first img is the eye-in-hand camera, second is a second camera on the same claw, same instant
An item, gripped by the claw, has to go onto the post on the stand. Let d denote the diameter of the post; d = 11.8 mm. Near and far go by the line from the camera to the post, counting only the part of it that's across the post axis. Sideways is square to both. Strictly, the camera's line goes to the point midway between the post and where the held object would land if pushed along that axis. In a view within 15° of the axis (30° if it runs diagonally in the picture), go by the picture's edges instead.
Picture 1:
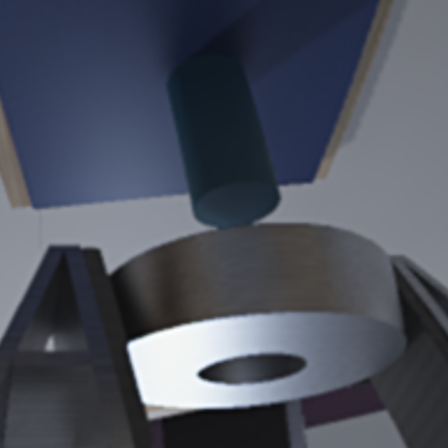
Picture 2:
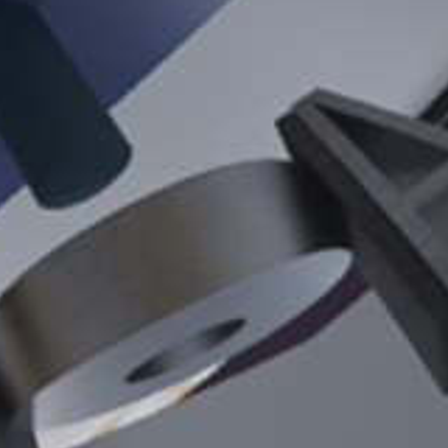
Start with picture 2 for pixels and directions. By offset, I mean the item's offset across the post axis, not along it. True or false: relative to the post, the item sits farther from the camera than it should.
True
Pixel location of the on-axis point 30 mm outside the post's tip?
(226, 435)
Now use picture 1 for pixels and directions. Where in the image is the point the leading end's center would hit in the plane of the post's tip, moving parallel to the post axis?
(229, 219)
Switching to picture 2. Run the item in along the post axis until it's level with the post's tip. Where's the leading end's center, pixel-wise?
(97, 184)
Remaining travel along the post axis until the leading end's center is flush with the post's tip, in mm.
10.8 mm
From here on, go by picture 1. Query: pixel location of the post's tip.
(237, 206)
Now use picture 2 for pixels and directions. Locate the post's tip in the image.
(85, 176)
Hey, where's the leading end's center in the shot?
(146, 267)
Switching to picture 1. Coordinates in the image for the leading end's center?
(244, 295)
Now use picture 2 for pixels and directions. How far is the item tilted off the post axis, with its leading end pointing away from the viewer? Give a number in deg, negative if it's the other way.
-0.6
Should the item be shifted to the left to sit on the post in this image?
Yes
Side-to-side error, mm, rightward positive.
0.7 mm
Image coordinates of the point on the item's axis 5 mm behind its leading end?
(166, 310)
